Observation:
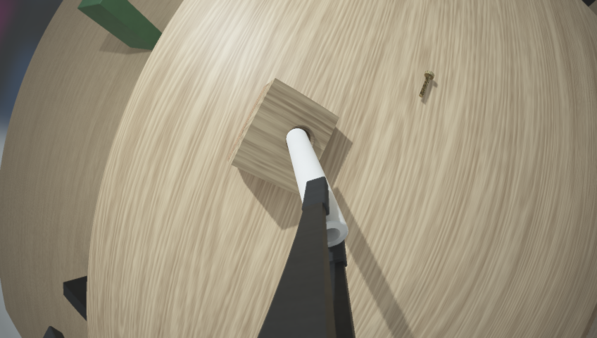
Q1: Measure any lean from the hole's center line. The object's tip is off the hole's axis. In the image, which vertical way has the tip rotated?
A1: Up
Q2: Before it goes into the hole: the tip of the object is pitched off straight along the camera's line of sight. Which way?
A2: Away from the lens
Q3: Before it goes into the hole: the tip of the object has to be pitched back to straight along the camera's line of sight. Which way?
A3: Toward the lens
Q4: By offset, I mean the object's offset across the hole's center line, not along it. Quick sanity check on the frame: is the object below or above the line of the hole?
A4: Above
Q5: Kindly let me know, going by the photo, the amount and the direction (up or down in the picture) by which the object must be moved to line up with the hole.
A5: Down, 1.4 mm
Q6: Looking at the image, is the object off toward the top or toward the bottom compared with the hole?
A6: It's off toward the top of the image.
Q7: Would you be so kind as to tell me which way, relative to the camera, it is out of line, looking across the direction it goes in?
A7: Toward the camera
